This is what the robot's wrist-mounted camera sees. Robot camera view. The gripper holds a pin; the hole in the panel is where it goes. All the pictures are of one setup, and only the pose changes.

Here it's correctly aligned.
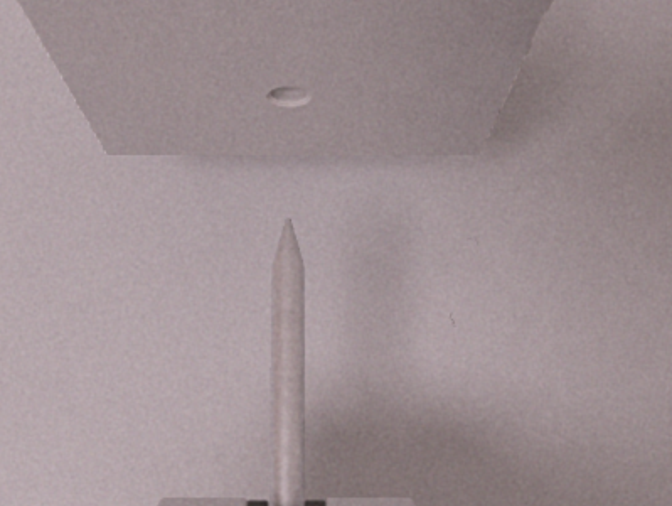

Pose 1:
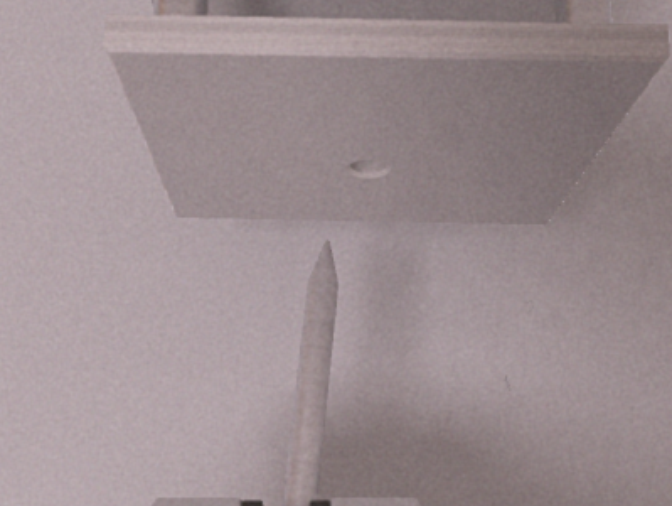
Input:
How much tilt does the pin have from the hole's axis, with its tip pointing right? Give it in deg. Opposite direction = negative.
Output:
4

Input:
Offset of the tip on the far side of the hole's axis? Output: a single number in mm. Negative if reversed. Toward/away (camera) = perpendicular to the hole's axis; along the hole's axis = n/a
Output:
5
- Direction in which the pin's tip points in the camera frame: [0.10, -0.93, 0.35]

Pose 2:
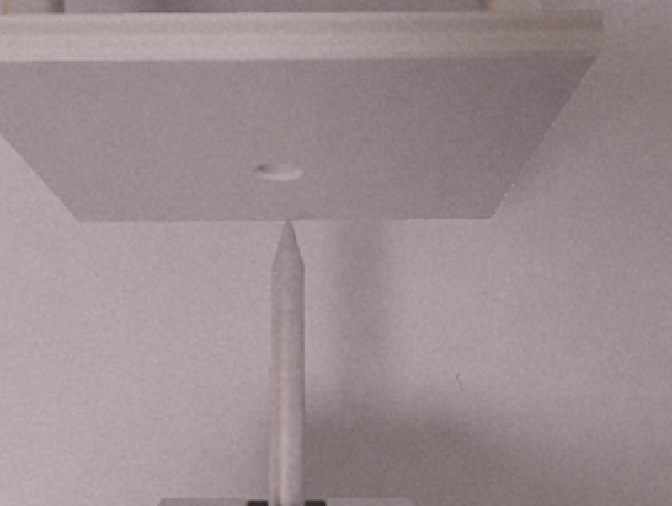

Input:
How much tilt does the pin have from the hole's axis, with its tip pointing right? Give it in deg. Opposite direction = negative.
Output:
1

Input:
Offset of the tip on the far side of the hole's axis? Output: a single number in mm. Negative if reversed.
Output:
9
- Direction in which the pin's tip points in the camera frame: [0.00, -0.99, 0.17]

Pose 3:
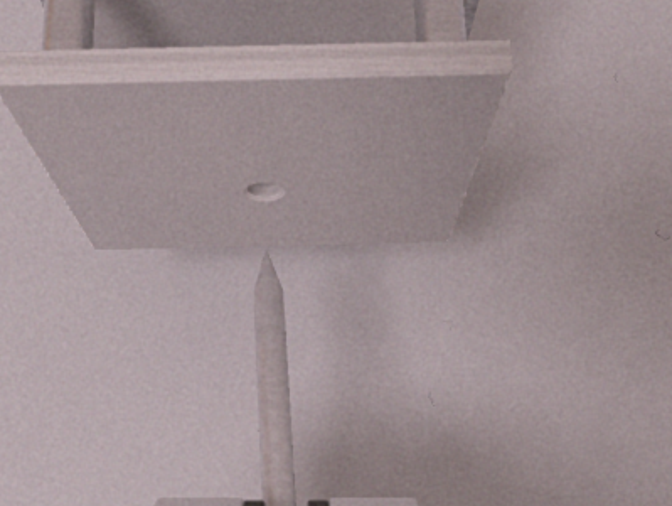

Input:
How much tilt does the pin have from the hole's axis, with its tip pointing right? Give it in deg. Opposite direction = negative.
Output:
-2

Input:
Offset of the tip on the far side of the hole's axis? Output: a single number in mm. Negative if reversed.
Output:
3
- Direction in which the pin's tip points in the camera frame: [-0.07, -0.90, 0.43]

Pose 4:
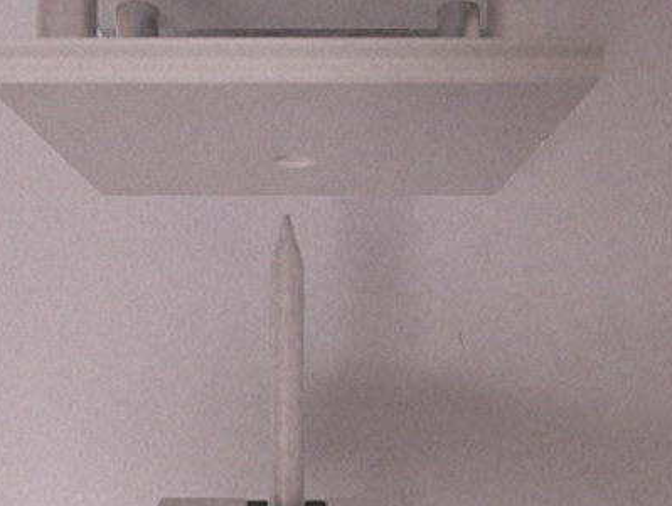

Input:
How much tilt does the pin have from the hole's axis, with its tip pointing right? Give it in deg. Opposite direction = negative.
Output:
0

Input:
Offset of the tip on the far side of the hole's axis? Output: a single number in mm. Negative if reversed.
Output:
2
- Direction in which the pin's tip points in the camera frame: [0.00, -0.99, 0.12]

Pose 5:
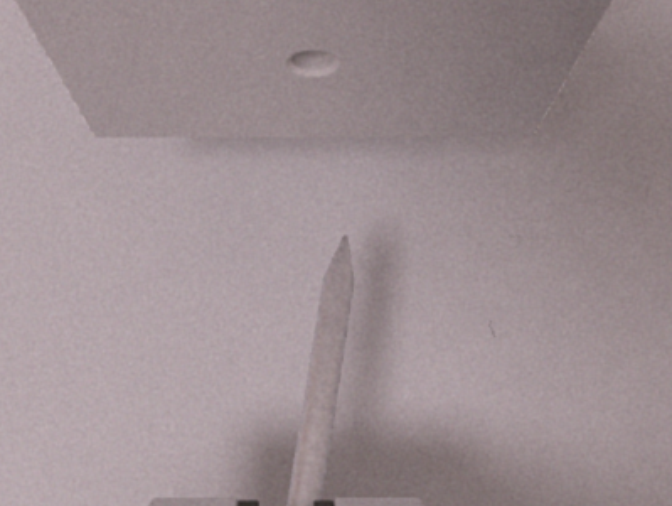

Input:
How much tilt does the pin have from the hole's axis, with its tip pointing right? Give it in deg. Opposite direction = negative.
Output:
8

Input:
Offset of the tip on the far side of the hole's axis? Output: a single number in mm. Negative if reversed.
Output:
21
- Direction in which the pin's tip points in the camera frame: [0.15, -0.95, 0.29]

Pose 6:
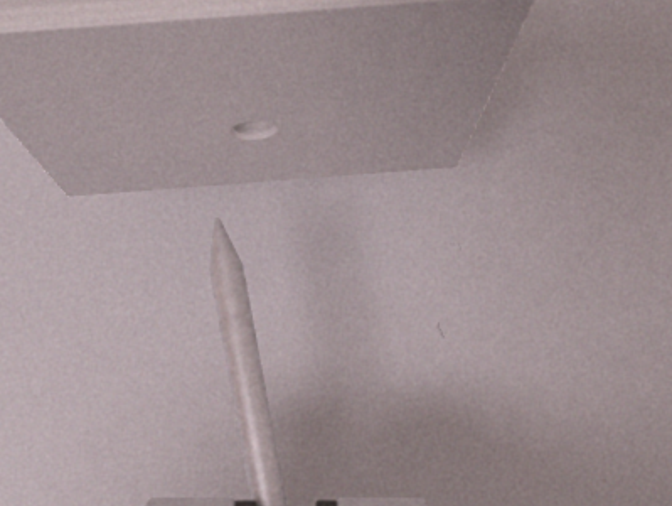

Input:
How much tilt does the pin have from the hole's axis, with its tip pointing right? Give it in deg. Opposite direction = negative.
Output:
-6

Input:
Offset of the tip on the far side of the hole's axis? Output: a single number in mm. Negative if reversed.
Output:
1
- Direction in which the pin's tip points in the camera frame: [-0.19, -0.98, 0.08]
